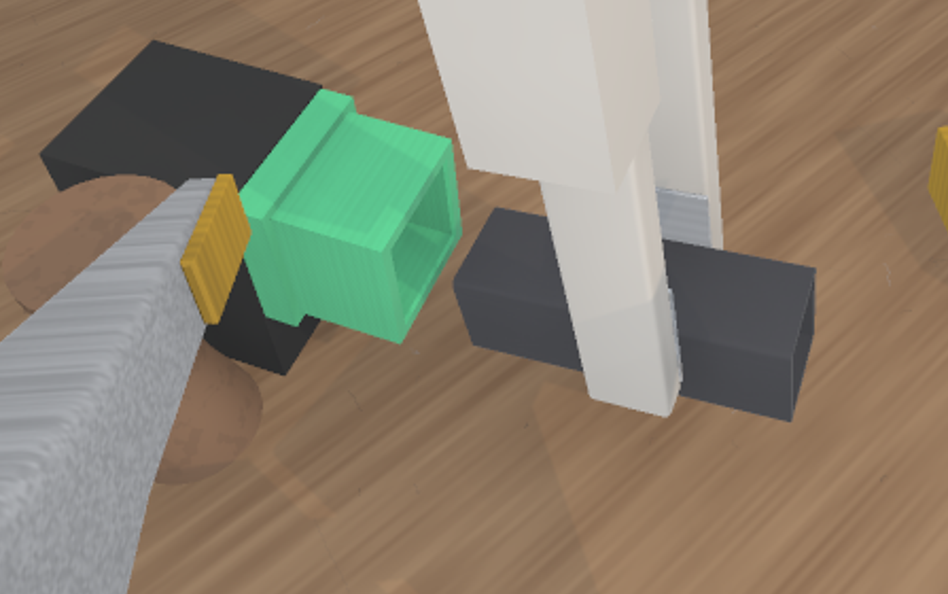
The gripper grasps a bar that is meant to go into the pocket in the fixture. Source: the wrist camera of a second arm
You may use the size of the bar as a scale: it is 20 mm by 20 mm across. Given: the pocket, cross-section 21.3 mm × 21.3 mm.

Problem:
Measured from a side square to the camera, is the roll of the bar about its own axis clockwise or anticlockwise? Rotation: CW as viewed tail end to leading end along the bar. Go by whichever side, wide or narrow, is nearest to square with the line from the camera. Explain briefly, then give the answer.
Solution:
Across its leading end, its midline runs from (462, 317) to (506, 238)
Square to the camera, that would run from (473, 328) to (497, 225)
So it's rolled about 35° clockwise
Final answer: Clockwise
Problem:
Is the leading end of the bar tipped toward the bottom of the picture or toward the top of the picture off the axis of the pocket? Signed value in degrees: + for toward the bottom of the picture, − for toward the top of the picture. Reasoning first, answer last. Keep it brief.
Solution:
Leading end at (485, 276)
50 mm back along its center line: (739, 331)
If it were straight, that would be at (738, 351)
The difference has a component of 19.8 px toward the top of the picture
At about 5.66 px/mm, that's 19.8 / 5.66 = 3.5 mm
Its tail end leans asin(3.5 / 50) = 4° that way, so its leading end points toward the bottom of the picture
Final answer: 4
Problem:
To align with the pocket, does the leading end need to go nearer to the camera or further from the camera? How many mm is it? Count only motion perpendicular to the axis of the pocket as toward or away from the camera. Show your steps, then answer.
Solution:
Leading end at (485, 276), pocket at (426, 242)
Gap along the axis ≈ 9.7 mm
Pushed straight in, it lands at (439, 262)
Its miss has a component of 18.6 px further from the camera
Scale that way ≈ 1.75 px/mm
Offset = 18.6 / 1.75 = 10.6 mm
Final answer: 10.6 mm nearer
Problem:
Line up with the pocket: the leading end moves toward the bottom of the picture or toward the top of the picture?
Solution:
Up
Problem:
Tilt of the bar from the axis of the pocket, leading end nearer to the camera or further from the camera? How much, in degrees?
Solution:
8° further
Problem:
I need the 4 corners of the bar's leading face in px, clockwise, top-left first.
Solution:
(496, 203), (515, 270), (473, 348), (450, 282)
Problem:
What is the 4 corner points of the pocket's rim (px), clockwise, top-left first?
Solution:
(445, 163), (454, 235), (406, 320), (392, 249)
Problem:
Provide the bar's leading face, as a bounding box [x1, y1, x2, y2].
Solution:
[450, 203, 515, 348]
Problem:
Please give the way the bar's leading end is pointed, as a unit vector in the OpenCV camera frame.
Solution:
[-0.93, -0.15, 0.33]
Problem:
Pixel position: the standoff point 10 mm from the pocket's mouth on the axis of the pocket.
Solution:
(476, 256)
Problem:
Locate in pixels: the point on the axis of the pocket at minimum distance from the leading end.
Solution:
(474, 256)
